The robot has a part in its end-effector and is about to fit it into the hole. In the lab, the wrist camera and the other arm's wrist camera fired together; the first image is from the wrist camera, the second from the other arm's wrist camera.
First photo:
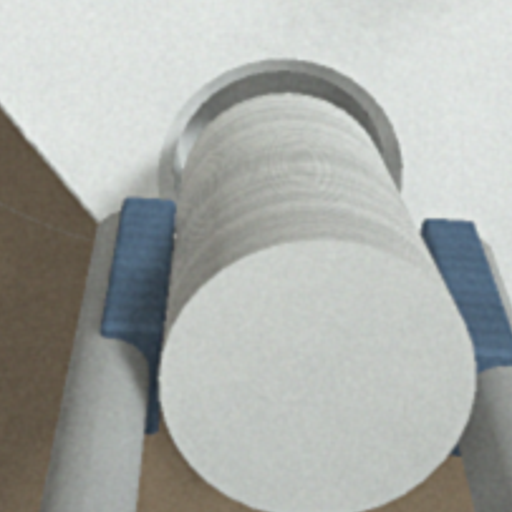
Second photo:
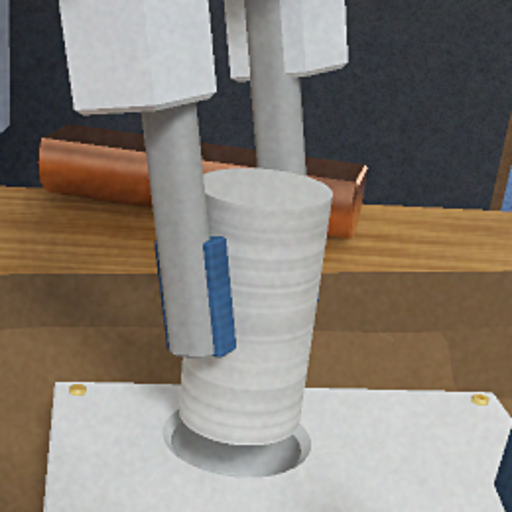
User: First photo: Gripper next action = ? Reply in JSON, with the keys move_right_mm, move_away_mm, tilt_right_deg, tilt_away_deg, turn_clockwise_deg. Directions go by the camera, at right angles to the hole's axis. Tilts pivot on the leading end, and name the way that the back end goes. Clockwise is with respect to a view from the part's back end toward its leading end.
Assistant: {"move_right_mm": 0.0, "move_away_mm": 0.0, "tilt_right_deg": 0, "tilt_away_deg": 0, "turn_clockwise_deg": 0}
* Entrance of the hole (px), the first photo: (279, 179)
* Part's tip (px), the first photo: (282, 192)
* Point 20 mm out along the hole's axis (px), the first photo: (289, 232)
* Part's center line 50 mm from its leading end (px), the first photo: (316, 384)
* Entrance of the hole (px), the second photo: (236, 436)
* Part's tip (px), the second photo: (239, 413)
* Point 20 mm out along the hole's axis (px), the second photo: (245, 354)
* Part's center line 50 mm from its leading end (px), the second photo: (264, 188)
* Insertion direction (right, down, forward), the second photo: [-0.06, 0.88, 0.46]
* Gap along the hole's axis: 5.7 mm
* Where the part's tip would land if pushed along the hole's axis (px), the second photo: (236, 436)
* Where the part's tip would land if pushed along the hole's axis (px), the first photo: (279, 179)
